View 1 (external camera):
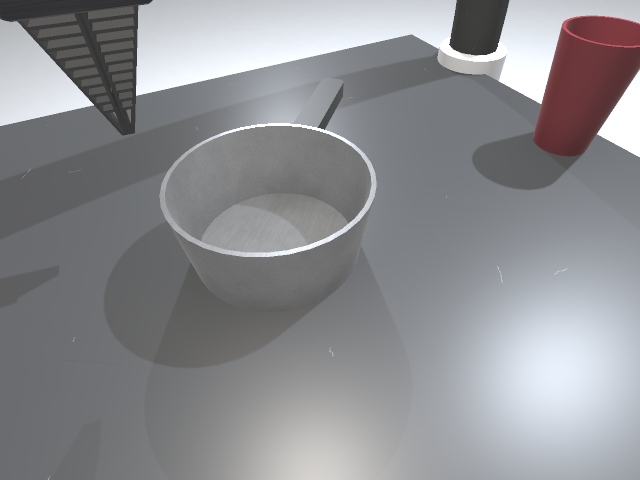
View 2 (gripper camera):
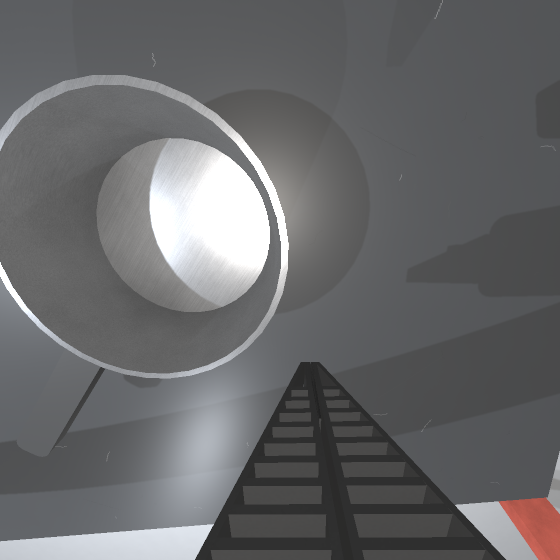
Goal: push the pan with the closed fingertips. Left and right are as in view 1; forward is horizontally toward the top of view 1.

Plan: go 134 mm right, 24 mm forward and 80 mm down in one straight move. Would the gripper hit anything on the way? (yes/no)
yes
